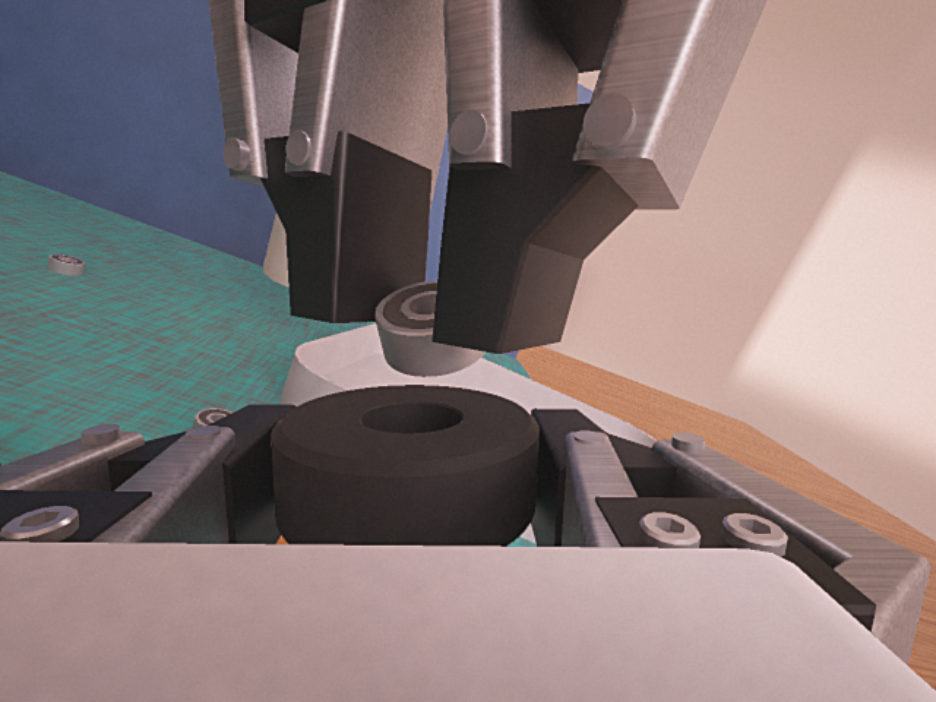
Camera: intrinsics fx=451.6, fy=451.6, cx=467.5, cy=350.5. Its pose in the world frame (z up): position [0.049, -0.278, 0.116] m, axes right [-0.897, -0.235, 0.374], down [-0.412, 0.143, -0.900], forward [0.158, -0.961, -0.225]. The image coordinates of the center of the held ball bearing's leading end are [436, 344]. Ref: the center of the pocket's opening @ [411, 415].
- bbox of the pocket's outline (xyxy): [360, 401, 461, 432]
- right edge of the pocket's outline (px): [461, 415]
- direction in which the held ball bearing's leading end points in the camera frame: [0.10, 0.82, 0.56]
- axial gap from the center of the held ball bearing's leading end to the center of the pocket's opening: 13.8 mm
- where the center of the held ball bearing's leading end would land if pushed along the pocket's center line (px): [435, 423]
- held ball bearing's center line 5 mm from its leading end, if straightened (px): [436, 314]
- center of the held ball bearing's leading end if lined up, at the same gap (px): [411, 340]
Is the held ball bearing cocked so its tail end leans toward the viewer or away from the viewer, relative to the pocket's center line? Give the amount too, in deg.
24 degrees toward
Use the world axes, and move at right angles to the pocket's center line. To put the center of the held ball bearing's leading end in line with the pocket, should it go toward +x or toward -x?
+x
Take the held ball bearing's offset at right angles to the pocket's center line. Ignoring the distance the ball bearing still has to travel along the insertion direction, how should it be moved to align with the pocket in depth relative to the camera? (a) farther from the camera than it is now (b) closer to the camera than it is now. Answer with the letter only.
a
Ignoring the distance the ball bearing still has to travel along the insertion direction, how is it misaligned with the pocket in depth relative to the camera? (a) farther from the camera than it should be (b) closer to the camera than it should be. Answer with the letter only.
b
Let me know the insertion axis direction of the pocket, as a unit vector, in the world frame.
[-0.36, -0.01, -0.93]
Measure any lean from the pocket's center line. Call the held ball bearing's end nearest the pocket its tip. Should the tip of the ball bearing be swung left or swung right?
It should be swung left.
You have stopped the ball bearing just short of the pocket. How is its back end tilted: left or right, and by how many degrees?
Left, 9°
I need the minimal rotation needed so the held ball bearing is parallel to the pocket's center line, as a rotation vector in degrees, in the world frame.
[24, -1, -9]
